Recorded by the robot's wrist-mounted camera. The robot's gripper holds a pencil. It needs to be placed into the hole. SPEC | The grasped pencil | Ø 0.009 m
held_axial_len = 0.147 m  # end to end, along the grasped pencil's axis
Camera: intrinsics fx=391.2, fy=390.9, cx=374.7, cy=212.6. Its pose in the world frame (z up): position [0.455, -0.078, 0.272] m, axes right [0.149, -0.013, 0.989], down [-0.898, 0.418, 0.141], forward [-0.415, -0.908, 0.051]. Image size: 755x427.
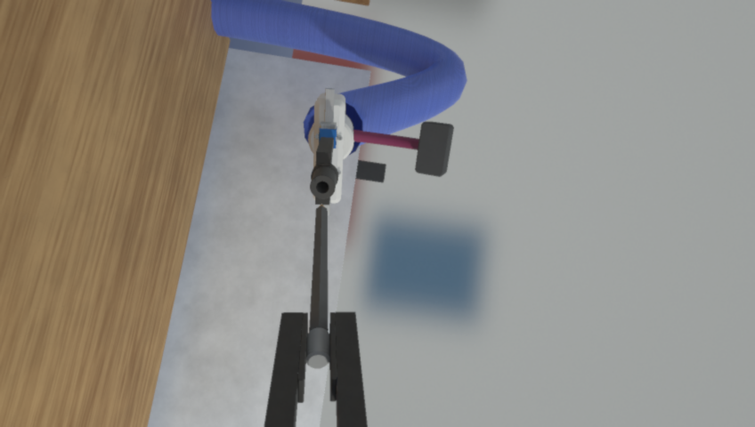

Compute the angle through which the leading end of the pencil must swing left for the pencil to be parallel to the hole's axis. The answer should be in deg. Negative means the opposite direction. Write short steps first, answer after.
Leading end at (321, 204)
50 mm back along its center line: (320, 238)
If it were straight, that would be at (316, 234)
The difference has a component of 5.3 px right
At about 1.68 px/mm, that's 5.3 / 1.68 = 3.2 mm
Its back end leans asin(3.2 / 50) = 4° that way, so its leading end points left
=> -4
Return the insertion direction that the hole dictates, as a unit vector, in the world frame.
[-0.05, -1.00, -0.07]
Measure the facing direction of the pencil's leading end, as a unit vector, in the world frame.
[-0.01, -0.99, -0.13]
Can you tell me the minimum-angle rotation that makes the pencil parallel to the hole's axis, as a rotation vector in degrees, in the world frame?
[-3, 0, -2]
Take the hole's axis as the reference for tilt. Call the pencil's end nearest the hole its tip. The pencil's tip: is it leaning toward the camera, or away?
toward
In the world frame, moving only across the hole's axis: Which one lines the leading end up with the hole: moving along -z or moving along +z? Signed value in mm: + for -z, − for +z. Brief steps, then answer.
Move right ≈ -1.7 mm, along [-0.08, -0.06, 0.99]
Move farther from the camera ≈ -9.6 mm, along [-1.00, 0.06, -0.08]
z: -1.7 × 0.99 + -9.6 × -0.08 = -0.9 mm
=> +0.9
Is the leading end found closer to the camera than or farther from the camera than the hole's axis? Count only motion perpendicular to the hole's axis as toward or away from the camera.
Farther
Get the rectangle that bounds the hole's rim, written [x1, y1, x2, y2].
[316, 181, 329, 193]
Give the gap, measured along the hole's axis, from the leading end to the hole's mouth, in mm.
9.6 mm
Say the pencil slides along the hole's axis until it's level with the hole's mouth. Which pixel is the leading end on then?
(322, 199)
